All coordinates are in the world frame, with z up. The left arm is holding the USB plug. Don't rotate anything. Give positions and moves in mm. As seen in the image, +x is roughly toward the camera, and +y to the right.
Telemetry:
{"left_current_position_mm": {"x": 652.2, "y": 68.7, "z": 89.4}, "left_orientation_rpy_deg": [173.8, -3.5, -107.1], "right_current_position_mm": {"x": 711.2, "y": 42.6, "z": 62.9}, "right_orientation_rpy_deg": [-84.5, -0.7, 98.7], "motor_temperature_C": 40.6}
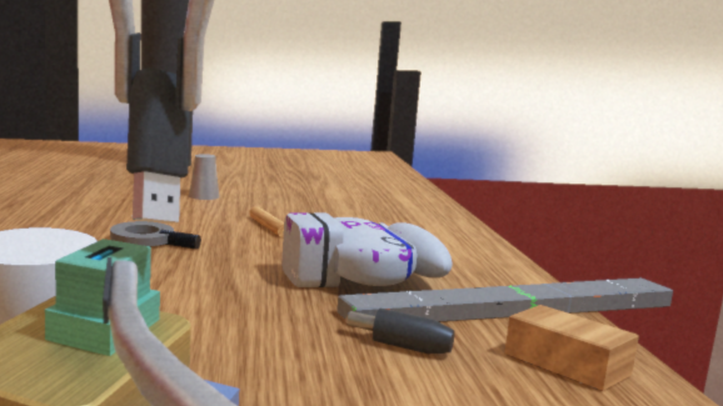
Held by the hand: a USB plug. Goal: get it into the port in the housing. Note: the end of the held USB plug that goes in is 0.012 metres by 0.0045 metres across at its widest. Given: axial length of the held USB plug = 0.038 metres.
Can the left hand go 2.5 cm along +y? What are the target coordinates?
{"x": 652.2, "y": 93.7, "z": 89.4}

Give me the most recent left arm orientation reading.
[173.8, -3.5, -107.1]
